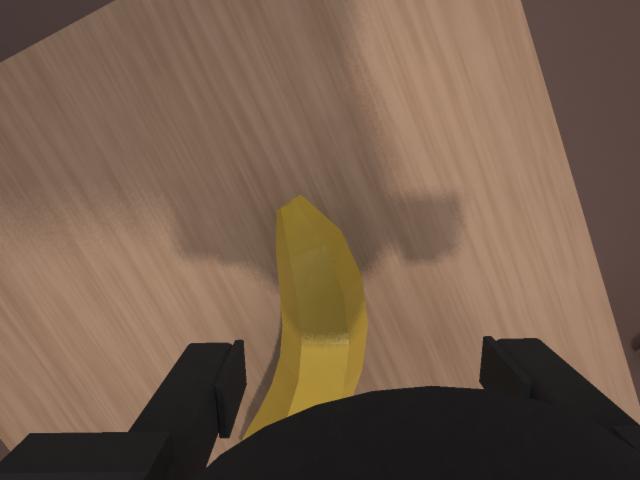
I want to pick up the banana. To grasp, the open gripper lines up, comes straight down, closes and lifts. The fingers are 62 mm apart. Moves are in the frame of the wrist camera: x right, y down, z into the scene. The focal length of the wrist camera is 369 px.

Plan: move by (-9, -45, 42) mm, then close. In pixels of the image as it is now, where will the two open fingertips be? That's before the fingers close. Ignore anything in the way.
(243, 205) and (406, 203)

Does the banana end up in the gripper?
No.

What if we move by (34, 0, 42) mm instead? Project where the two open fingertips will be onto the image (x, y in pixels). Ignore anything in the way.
(357, 325) and (521, 322)

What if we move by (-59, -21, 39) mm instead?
(108, 269) and (275, 266)

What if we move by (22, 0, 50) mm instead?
(326, 320) and (482, 318)

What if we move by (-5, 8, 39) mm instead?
(252, 350) and (420, 347)

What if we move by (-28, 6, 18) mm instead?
(166, 360) and (364, 357)
